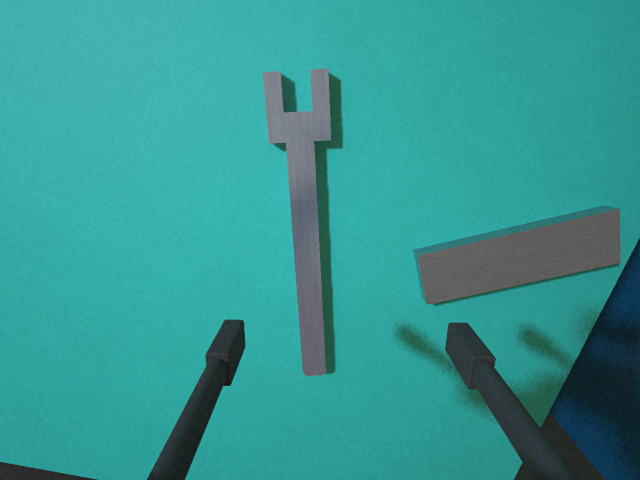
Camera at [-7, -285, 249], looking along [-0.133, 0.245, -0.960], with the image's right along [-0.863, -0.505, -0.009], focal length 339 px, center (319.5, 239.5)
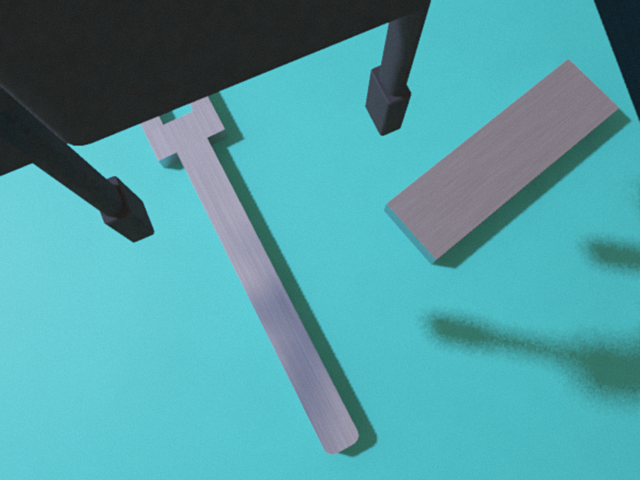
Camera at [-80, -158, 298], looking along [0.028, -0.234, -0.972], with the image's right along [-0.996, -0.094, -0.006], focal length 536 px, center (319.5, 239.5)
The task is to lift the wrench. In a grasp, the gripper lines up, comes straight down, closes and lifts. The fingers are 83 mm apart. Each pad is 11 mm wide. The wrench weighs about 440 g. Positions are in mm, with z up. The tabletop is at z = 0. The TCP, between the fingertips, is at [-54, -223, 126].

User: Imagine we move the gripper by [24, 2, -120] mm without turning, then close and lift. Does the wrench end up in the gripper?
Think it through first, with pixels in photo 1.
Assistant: Open fingertips: [251, 234] and [362, 235]
Their height above the table: 6 mm
Way in: clear.
The fingers overlap it by 5 mm from their tips.
Width at the pads: 19 mm
Once gripped, the pads press on it head-on.
Weight: about 440 g
Center of mass: [305, 226], 6 mm horizontally from the middle of where it's gripped
The pads can hold that.
Answer: Yes

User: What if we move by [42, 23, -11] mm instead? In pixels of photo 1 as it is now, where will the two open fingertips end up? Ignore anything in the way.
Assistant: [142, 317] and [328, 319]

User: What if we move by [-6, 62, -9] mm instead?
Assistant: [202, 426] and [373, 428]

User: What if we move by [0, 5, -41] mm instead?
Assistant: [257, 299] and [413, 301]

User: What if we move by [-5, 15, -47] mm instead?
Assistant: [259, 311] and [408, 313]
